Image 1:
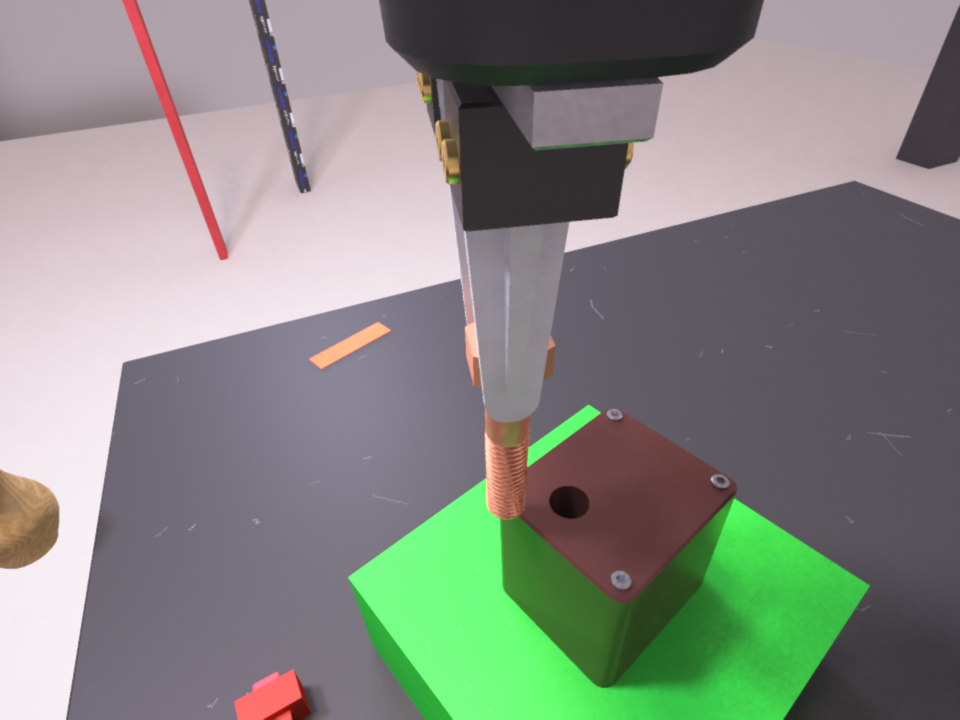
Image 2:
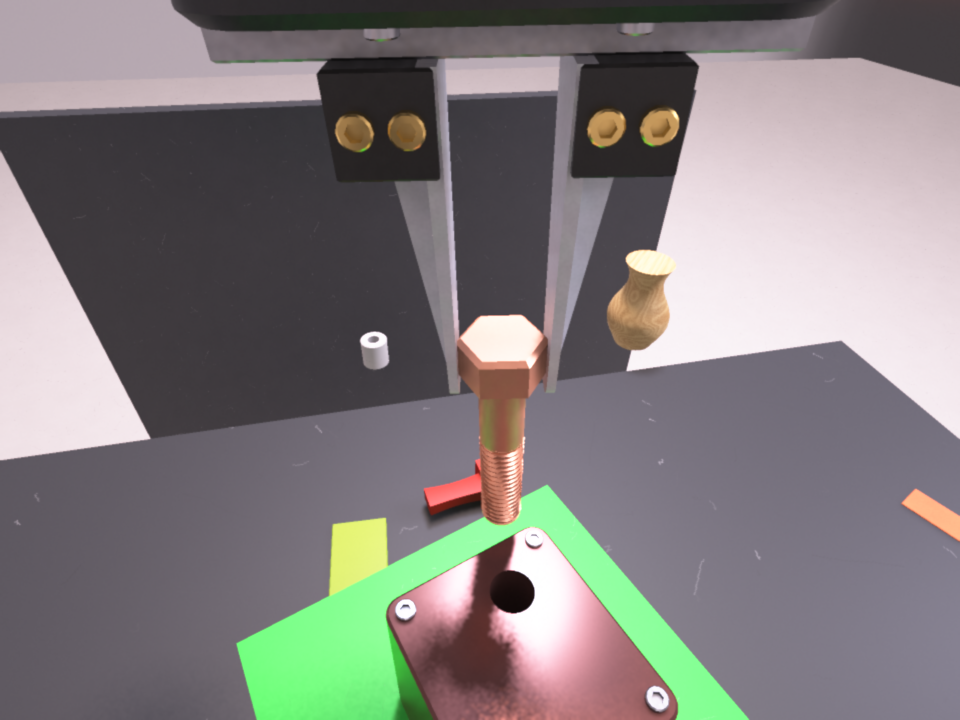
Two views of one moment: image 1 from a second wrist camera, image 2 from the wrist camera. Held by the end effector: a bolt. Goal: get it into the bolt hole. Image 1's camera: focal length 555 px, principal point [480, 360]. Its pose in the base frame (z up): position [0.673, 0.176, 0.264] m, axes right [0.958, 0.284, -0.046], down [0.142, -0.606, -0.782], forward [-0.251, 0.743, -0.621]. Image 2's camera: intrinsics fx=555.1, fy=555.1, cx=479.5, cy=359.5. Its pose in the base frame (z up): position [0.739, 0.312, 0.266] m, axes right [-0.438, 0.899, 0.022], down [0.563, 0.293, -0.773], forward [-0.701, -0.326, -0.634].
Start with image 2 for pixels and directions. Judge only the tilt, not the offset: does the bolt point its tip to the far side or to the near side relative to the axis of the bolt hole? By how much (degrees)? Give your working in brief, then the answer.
If it were straight, the bolt would be seen about 36° from end-on
It's seen about 34° from end-on
Its top leans 36 - 34 = 2° to the near side, so its tip points to the far side
Final answer: 2° to the far side
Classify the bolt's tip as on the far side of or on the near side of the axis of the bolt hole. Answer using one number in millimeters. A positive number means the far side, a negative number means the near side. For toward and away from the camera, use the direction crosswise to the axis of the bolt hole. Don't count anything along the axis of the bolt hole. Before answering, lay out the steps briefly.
Image 2: tip at [501, 509], bolt hole at [512, 591]
Image 1: tip at [506, 503], bolt hole at [569, 501]
Let g be the gap along the axis, d the offset away from image 2's camera, and s the offset to the right in image 2
s ≈ -5.5 mm
In image 2 it looks 22.1 mm out along the axis: 0.47 g + 0.88 d + 0.03 s = 22.1
In image 1 it looks -3.0 mm out along the axis: 0.61 g - 0.19 d + 0.77 s = -3.0
Solving: g = 8.5 mm, d = 20.8 mm
Final answer: 20.8
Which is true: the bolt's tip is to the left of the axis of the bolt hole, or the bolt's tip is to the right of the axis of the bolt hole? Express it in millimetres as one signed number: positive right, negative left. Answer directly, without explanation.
-5.5
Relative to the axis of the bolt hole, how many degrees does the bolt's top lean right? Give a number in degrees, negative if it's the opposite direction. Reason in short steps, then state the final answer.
Tip at [501, 509]
50 mm back along its center line: [502, 389]
If it were straight, that would be at [510, 386]
The difference has a component of 7.8 px left
At about 4.11 px/mm, that's 7.8 / 4.11 = 1.9 mm
Its top leans asin(1.9 / 50) = 2° that way, so its tip points right
Final answer: -2
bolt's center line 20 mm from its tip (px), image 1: [506, 461]
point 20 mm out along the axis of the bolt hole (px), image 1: [572, 460]
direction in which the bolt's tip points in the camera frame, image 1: [0.02, 0.76, 0.65]
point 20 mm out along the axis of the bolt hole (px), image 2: [517, 551]
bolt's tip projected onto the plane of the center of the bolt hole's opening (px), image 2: [499, 525]
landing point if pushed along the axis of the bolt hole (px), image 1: [506, 520]
